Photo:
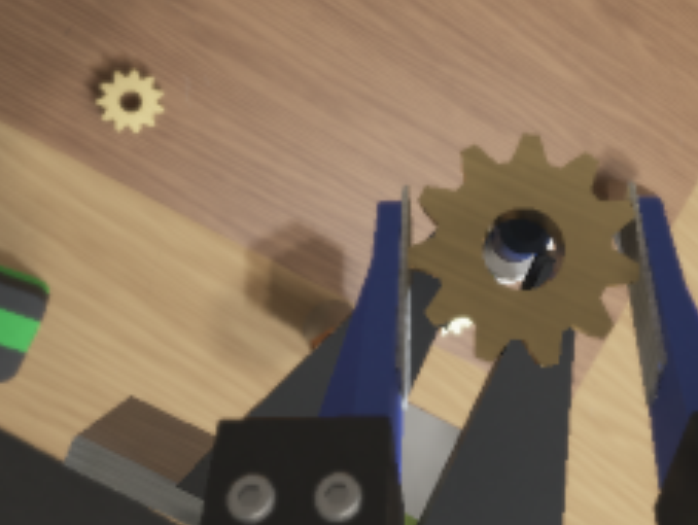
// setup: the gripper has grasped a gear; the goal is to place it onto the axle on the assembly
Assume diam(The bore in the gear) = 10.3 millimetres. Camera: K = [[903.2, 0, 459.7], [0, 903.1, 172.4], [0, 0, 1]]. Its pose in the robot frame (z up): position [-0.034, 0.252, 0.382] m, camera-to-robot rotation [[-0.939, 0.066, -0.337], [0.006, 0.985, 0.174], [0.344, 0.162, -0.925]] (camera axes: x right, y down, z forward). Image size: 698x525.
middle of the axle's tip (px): [526, 226]
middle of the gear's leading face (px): [518, 255]
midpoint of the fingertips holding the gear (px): [517, 207]
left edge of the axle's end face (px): [510, 226]
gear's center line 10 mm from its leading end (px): [522, 250]
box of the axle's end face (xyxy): [510, 209, 543, 242]
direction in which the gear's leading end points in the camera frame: [0.01, 0.16, 0.99]
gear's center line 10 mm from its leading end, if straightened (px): [523, 252]
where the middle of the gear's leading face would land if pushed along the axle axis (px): [518, 255]
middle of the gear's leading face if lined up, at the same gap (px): [527, 225]
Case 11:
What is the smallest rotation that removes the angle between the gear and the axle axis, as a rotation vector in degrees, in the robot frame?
[-1, 0, 0]
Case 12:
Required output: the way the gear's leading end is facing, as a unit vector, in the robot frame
[-0.33, 0.33, -0.88]
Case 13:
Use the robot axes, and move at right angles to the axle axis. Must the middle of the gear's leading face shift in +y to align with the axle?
no
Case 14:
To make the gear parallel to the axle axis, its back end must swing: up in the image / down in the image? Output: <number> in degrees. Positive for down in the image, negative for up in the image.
1.4
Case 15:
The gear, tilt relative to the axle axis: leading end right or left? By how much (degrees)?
0.5 deg right
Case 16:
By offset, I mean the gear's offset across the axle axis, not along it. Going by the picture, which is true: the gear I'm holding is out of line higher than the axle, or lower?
lower
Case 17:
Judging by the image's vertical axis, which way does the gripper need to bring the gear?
Up
